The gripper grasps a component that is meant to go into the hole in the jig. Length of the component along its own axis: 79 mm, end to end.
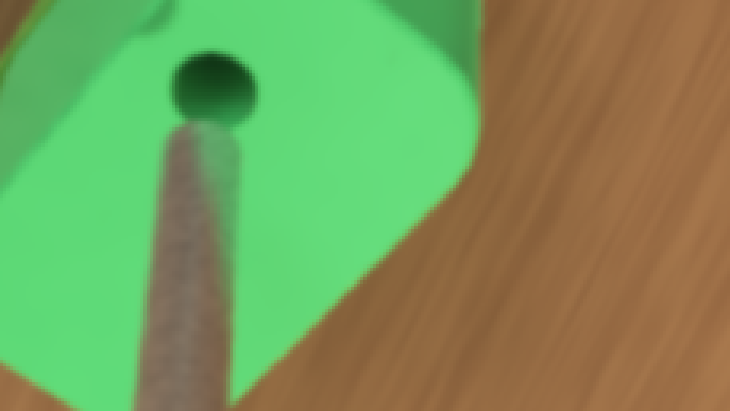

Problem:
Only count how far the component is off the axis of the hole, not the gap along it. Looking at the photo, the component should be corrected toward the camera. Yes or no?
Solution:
Yes
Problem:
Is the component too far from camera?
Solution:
Yes
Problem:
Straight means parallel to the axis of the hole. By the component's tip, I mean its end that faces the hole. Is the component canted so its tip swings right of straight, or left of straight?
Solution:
Left
